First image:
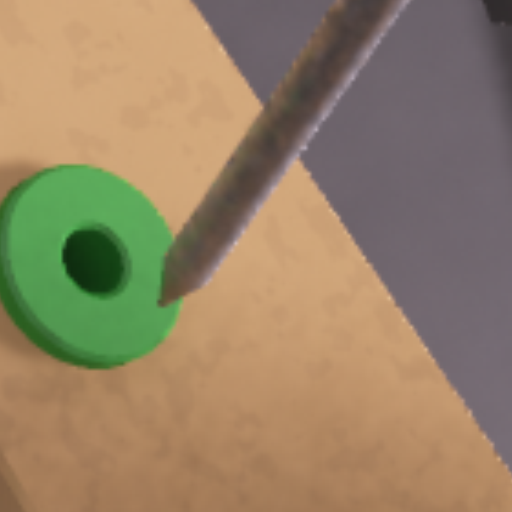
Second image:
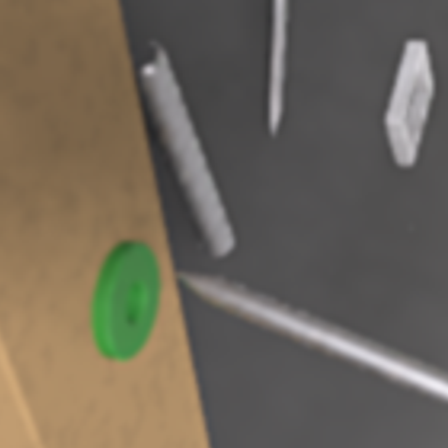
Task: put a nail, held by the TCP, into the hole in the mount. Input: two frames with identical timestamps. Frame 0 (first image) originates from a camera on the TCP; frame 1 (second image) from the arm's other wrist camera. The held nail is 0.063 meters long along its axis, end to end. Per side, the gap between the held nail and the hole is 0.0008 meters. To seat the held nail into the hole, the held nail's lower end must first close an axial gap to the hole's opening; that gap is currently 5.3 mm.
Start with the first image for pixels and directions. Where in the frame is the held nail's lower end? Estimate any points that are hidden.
[161, 304]
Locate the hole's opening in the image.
[95, 259]
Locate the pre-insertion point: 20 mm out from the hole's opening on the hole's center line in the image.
[264, 173]
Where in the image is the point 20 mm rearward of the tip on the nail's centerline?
[282, 129]
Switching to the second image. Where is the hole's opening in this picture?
[136, 303]
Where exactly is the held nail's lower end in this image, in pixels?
[176, 273]
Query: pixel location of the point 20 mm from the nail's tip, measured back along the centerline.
[344, 345]
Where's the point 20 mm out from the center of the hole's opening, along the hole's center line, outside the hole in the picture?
[302, 330]
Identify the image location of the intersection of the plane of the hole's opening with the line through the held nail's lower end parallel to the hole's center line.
[133, 267]
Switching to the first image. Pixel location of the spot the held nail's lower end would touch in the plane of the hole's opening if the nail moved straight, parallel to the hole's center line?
[118, 323]
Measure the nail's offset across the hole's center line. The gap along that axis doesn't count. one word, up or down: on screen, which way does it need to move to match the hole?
up
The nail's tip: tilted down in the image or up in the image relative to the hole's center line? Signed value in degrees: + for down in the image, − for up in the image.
17.7
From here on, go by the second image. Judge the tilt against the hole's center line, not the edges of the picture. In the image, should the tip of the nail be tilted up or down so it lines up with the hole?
down
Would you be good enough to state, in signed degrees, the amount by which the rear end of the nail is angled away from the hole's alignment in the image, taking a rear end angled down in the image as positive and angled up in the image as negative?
+13.7°
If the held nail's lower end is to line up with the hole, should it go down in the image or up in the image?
Down
